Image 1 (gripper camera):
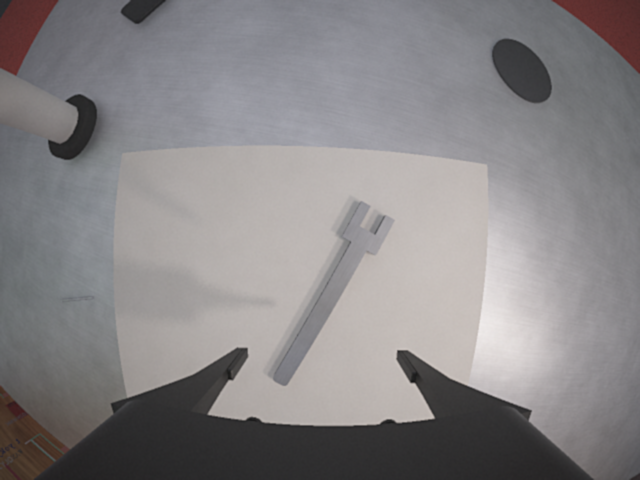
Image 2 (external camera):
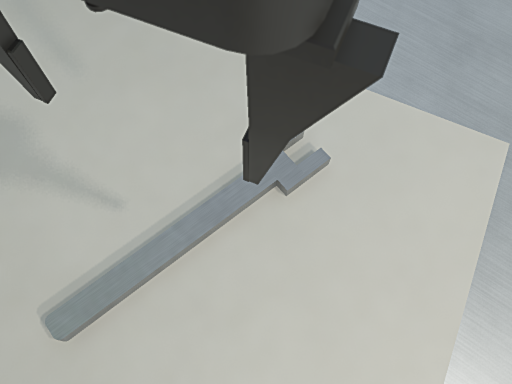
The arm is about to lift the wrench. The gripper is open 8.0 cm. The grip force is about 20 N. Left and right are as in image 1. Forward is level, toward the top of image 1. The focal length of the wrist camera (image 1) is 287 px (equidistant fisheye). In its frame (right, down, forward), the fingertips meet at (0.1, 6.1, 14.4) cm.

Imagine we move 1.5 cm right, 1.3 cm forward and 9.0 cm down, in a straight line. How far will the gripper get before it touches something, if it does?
All the way

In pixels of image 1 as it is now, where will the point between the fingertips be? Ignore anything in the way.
(340, 298)

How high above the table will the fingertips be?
3.1 cm

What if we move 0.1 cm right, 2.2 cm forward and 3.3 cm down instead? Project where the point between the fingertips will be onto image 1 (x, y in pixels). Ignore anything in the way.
(324, 303)

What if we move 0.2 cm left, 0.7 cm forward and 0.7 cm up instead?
(318, 348)

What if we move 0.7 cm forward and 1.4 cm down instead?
(322, 334)

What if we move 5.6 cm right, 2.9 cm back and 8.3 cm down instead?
(389, 347)
